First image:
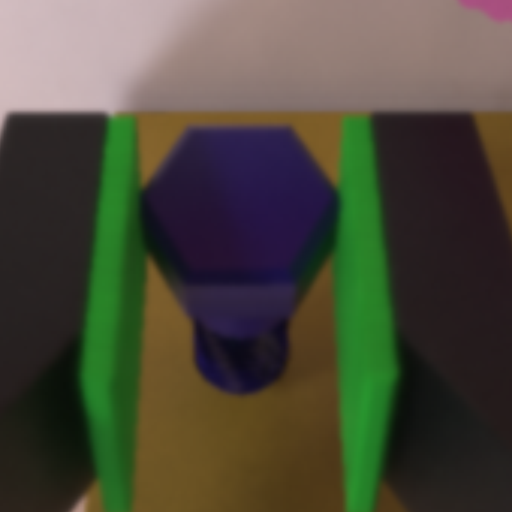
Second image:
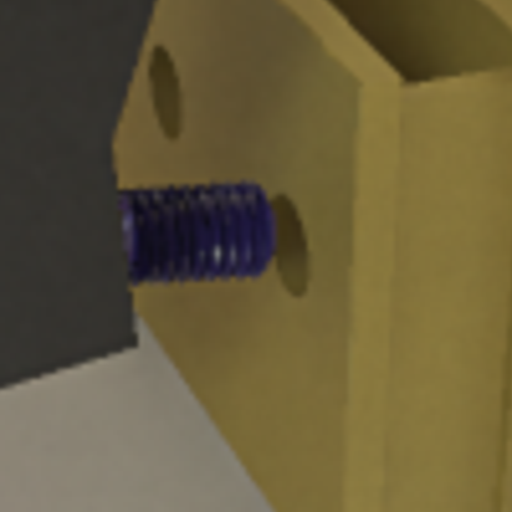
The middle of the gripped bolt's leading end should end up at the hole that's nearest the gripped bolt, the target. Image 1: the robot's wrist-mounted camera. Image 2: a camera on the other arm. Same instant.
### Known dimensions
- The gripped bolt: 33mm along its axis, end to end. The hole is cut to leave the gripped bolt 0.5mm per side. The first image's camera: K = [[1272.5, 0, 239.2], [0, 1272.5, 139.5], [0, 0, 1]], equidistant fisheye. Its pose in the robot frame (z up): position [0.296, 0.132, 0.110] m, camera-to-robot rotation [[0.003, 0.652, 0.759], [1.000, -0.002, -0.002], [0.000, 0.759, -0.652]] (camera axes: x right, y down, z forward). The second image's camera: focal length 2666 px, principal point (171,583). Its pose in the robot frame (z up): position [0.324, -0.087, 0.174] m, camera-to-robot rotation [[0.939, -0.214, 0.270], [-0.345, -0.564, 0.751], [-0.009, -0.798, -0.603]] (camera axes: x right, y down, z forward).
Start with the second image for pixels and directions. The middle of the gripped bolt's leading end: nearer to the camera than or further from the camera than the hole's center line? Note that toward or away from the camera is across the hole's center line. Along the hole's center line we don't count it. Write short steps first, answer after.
The second image: tip at (256,229), hole at (289,245)
The first image: tip at (241,354), hole at (241,350)
Let g be the gap along the axis, d the offset away from the second image's camera, and s the offset downward in the second image
s ≈ -2.3 mm
In the second image it looks 2.9 mm out along the axis: 0.94 g + 0.34 d = 2.9
In the first image it looks 0.0 mm across the axis (right is positive): 0.85 d - 0.52 s = 0.0
Solving: g = 3.6 mm, d = -1.4 mm
Answer: nearer
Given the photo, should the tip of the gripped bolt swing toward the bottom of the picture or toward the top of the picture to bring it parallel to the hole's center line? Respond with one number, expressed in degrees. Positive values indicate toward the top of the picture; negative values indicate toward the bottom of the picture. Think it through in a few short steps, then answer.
Tip at (256,229)
10 mm back along its center line: (164,235)
If it were straight, that would be at (163,247)
The difference has a component of 11.4 px toward the top of the picture
At about 10.09 px/mm, that's 11.4 / 10.09 = 1.1 mm
Its back end leans asin(1.1 / 10) = 6° that way, so its tip points toward the bottom of the picture
Answer: 6
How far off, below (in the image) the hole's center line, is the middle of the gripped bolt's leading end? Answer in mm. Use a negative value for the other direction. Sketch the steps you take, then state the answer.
Tip at (256,229), hole at (289,245)
Gap along the axis ≈ 3.6 mm
Pushed straight in, it lands at (289,222)
Its miss has a component of 22.3 px toward the top of the picture
Scale that way ≈ 9.9 px/mm
Offset = 22.3 / 9.9 = 2.3 mm
Answer: -2.3
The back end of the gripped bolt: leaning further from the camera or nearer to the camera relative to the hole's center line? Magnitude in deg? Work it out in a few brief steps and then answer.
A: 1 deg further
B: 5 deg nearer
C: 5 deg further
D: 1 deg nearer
Tip at (256,229)
10 mm back along its center line: (164,235)
If it were straight, that would be at (163,247)
The difference has a component of 2.2 px nearer to the camera
At about 2.93 px/mm, that's 2.2 / 2.93 = 0.8 mm
Its back end leans asin(0.8 / 10) = 5° that way, so its tip points further from the camera
Answer: B
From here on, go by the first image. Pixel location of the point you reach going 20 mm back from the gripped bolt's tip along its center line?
(240,269)
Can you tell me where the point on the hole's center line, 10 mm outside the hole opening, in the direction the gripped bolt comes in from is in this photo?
(241,300)
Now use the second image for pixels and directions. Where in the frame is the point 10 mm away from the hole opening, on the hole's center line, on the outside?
(197,263)
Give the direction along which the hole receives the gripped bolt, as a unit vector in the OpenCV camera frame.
[0.94, -0.21, 0.27]
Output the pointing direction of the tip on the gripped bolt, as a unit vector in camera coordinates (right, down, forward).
[0.93, -0.11, 0.35]
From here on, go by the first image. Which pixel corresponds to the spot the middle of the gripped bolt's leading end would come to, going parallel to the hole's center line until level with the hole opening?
(241,371)
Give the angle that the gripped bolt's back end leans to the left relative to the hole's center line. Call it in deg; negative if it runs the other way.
0
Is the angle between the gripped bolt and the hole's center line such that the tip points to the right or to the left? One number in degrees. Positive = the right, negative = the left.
0
